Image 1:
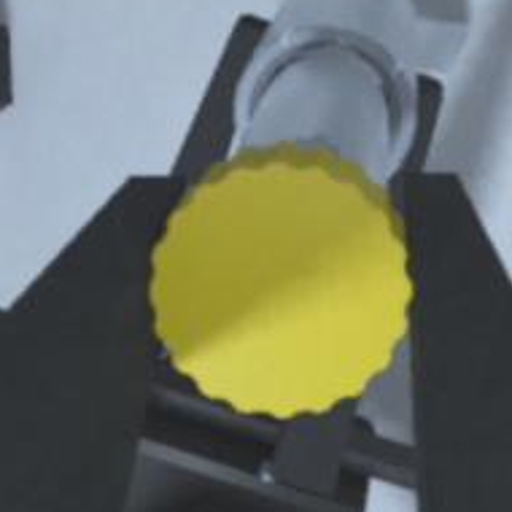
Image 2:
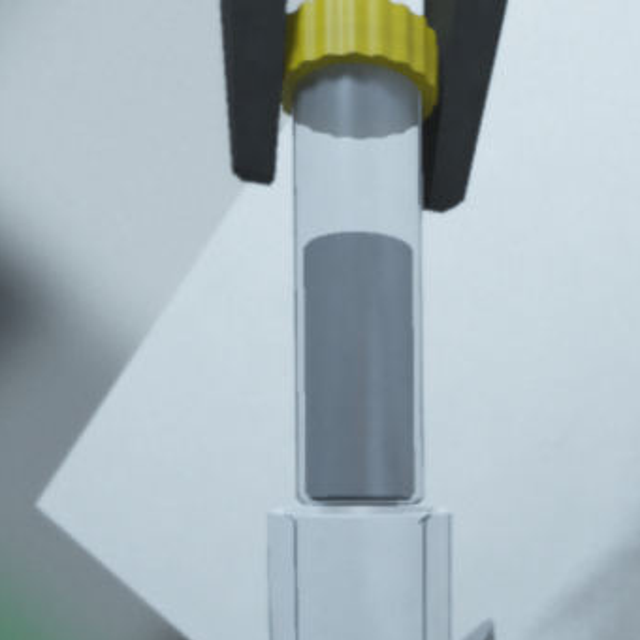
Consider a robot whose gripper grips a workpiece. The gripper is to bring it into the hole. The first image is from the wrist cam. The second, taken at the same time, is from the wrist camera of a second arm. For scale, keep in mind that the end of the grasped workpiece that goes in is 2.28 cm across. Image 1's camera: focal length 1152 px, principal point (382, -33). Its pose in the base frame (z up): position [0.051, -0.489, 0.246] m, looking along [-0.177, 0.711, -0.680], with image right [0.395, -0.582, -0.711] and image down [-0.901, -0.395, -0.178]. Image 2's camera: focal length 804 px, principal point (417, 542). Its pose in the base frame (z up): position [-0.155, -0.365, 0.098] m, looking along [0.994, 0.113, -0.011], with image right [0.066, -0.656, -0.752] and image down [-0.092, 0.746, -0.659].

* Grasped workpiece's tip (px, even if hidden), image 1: (324, 118)
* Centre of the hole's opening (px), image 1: (324, 115)
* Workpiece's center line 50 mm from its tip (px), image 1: (302, 204)
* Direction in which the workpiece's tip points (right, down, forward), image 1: [0.01, -0.10, 0.99]
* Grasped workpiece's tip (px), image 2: (360, 504)
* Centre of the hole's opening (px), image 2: (360, 509)
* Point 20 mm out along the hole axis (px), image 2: (359, 396)
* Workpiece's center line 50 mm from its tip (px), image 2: (358, 222)
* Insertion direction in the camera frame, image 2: [0.00, 1.00, 0.09]
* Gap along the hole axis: 1 mm
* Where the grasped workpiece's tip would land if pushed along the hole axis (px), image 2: (360, 509)
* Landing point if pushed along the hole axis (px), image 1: (324, 116)
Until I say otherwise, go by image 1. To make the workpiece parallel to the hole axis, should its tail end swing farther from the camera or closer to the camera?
Farther
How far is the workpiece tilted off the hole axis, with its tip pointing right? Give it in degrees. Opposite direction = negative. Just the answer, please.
0
